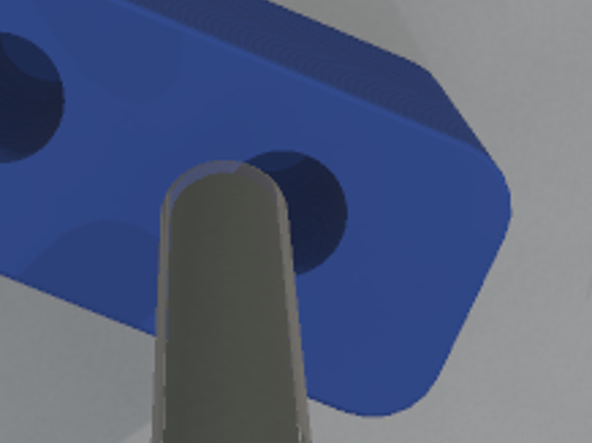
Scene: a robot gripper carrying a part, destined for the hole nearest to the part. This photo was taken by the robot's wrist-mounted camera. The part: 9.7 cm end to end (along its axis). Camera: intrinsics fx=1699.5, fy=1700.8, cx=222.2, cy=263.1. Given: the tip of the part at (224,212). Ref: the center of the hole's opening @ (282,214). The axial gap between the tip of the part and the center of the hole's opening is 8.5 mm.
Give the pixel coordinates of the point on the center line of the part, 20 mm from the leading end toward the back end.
(228,338)
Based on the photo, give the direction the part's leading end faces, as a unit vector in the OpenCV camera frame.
[-0.01, -0.48, 0.88]
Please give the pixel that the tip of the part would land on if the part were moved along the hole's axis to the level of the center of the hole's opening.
(224,189)
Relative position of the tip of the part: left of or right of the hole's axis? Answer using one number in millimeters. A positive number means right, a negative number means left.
-5.0
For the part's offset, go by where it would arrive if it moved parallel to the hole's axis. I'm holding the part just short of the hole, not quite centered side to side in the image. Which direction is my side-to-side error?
Leftward.
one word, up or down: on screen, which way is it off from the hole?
up
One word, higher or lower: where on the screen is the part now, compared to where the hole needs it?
higher
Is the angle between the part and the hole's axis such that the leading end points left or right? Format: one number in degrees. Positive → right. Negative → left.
-1.1
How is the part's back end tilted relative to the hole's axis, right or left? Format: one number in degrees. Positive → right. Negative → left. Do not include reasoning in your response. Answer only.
1.1
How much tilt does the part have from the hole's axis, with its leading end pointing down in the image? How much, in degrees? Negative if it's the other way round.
-13.0
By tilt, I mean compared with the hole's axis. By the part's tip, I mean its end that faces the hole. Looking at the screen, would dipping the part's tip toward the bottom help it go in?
Yes
